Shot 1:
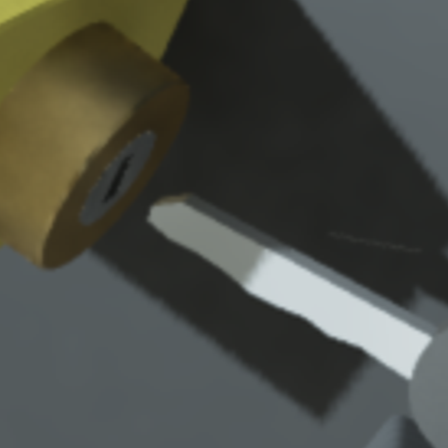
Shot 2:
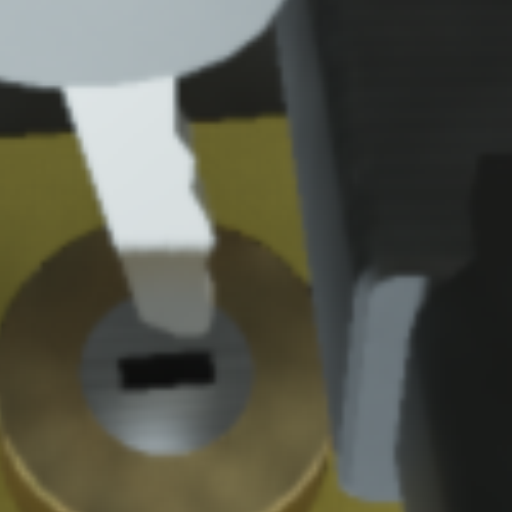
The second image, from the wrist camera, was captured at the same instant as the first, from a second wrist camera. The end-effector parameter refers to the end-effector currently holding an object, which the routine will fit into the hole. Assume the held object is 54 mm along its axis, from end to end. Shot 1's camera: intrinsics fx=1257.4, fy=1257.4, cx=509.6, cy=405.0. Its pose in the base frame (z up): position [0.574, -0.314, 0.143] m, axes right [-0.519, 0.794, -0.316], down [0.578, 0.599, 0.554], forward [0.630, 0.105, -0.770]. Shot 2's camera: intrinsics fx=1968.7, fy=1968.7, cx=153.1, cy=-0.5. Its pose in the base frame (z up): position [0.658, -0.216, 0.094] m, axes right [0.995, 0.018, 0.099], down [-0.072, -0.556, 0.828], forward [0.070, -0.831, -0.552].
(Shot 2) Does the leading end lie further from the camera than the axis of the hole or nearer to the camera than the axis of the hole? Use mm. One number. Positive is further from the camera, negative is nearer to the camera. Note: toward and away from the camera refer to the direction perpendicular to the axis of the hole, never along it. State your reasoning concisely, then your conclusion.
Shot 2: leading end at (192, 319), hole at (166, 371)
Shot 1: leading end at (155, 208), hole at (117, 178)
Let g be the gap along the axis, d the offset away from shot 2's camera, and s the offset to the right in shot 2
s ≈ 1.5 mm
In shot 2 it looks 3.7 mm out along the axis: 0.39 g + 0.92 d - 0.01 s = 3.7
In shot 1 it looks 5.0 mm out along the axis: 0.97 g + 0.2 d + 0.12 s = 5.0
Solving: g = 4.5 mm, d = 2.1 mm
=> 2.1

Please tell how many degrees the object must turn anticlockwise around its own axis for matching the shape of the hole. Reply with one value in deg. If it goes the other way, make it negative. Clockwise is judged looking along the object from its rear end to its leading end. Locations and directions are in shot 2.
4

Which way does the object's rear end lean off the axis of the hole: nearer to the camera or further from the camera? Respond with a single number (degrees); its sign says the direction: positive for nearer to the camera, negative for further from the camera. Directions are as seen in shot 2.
-1

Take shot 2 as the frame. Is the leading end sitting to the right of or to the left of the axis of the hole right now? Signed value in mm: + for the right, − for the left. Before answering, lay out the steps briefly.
Leading end at (192, 319), hole at (166, 371)
Gap along the axis ≈ 4.6 mm
Pushed straight in, it lands at (190, 346)
Its miss has a component of 21.4 px to the right
Scale that way ≈ 13.82 px/mm
Offset = 21.4 / 13.82 = 1.5 mm
=> 1.5

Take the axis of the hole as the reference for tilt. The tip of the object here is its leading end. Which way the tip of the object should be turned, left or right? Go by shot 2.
It should be turned to the left.

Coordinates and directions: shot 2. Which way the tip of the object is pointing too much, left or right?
It points too much to the right.
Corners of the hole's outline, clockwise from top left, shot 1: (121, 161), (135, 150), (114, 194), (100, 205)
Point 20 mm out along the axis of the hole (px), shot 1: (268, 290)
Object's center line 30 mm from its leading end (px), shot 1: (394, 338)
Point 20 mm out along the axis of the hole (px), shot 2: (174, 245)
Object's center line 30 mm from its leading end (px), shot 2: (127, 92)
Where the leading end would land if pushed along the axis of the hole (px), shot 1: (121, 183)
